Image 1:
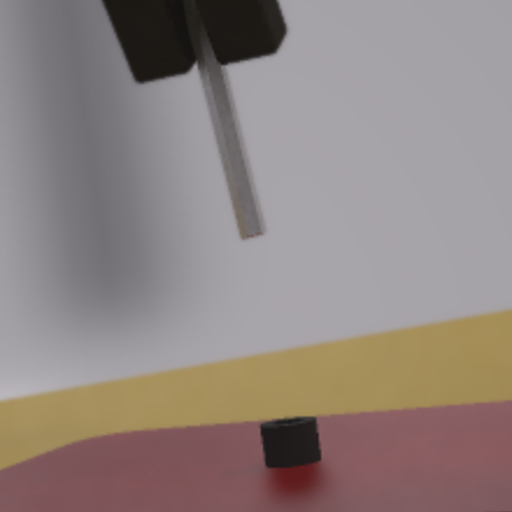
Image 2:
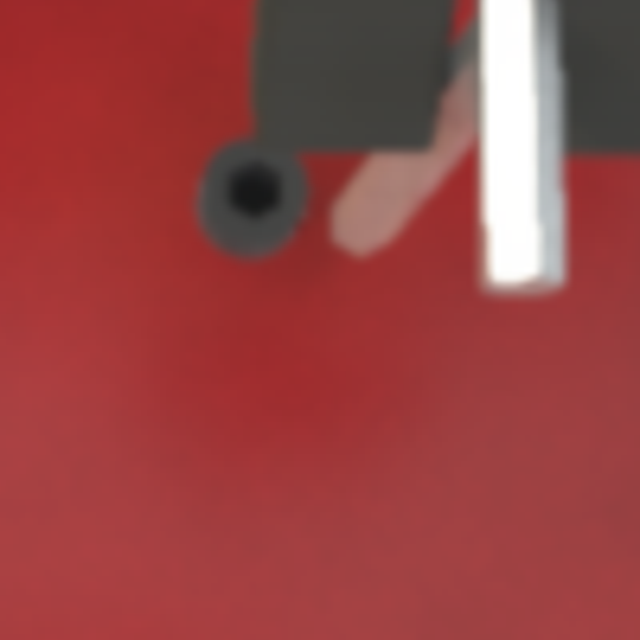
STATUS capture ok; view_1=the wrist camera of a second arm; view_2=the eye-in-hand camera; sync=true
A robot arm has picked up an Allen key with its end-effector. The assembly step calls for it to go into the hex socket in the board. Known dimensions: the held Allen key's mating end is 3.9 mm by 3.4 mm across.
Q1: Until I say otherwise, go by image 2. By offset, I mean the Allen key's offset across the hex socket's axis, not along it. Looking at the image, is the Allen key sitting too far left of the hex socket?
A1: No
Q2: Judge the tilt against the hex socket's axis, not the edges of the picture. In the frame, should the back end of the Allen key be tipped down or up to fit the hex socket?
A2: down
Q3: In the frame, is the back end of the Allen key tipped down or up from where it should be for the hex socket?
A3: up
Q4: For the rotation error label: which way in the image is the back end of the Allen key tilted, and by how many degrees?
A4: Right, 5°
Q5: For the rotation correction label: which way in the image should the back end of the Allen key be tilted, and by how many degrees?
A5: Left, 5°
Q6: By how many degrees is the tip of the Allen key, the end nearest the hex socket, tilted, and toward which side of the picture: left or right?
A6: 5° to the left
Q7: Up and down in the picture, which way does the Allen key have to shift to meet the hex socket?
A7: Up
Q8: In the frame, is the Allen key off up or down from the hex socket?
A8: down
